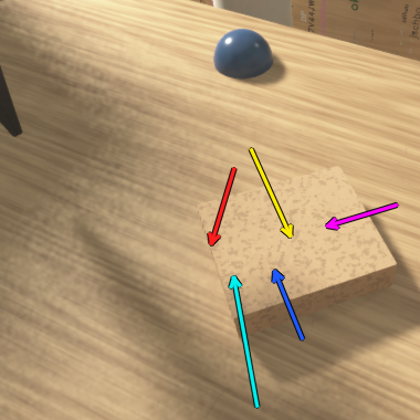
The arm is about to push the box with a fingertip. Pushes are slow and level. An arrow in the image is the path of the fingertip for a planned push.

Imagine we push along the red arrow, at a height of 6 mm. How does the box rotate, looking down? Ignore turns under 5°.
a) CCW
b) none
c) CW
a
